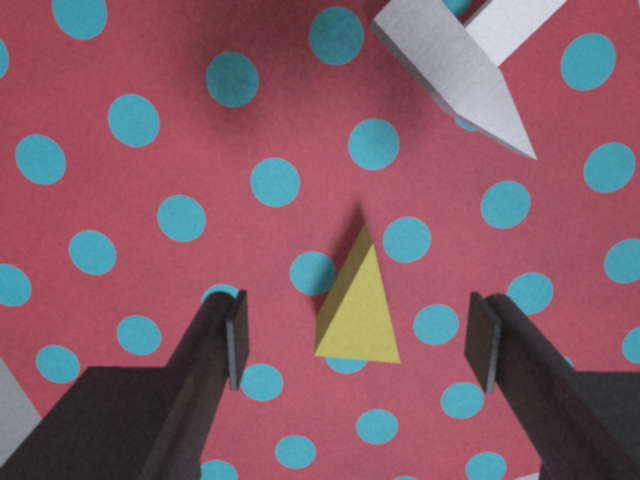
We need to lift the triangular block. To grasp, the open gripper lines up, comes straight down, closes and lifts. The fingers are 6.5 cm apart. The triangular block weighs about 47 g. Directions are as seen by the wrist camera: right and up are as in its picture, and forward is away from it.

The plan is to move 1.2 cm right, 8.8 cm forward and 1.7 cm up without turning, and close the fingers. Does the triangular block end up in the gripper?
Yes.

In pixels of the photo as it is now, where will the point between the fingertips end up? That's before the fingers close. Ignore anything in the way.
(366, 255)
